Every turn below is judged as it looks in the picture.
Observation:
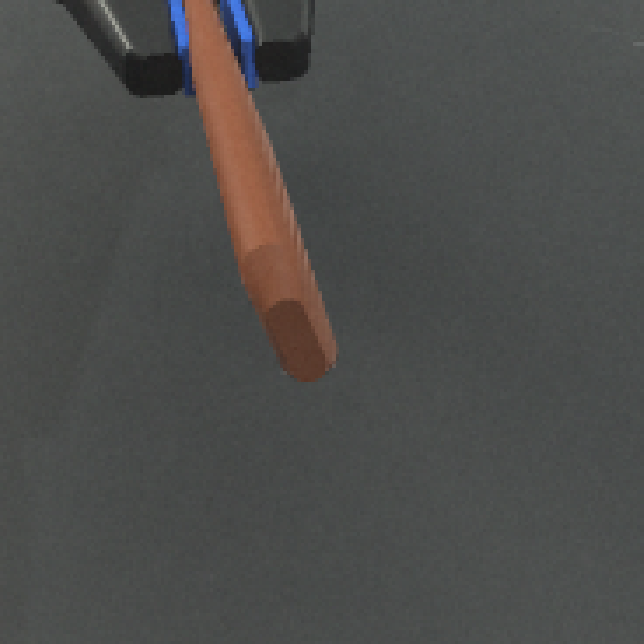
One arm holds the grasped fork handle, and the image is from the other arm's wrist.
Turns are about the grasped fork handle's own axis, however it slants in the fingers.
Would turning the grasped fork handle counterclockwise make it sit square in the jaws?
no
